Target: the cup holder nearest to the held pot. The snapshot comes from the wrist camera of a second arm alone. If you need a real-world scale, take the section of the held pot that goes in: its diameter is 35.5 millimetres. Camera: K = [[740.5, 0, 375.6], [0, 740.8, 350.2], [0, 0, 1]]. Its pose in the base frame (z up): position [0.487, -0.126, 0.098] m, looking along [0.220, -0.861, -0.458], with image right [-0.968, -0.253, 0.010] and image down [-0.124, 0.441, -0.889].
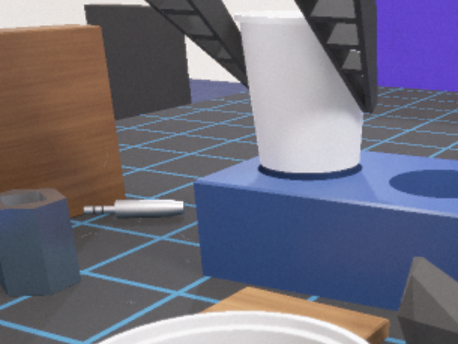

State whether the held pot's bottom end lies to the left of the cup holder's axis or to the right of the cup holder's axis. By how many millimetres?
0.0 mm
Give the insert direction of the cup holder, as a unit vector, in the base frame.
[0.00, 0.00, -1.00]
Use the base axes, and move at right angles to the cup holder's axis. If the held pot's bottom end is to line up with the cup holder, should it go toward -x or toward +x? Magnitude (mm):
-x, 0.1 mm
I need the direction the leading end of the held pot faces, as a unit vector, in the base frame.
[0.00, 0.00, -1.00]
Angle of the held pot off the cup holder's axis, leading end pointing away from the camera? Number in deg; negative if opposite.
0
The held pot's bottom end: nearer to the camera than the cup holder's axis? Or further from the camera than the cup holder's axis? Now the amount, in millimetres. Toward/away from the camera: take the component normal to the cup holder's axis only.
Hard to tell from this view: somewhere between 3.0 mm nearer and 7.0 mm further. I'd look again from closer, or from another side.
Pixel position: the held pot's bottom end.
(310,161)
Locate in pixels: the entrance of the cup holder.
(310,167)
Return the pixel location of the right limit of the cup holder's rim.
(362,166)
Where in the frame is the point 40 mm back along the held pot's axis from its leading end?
(305,40)
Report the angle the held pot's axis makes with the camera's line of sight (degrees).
77°
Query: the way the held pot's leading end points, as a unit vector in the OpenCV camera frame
[-0.01, 0.89, 0.46]
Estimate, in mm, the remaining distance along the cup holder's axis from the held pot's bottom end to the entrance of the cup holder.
2.2 mm
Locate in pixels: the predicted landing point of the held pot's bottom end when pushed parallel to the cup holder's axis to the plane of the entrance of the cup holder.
(310,167)
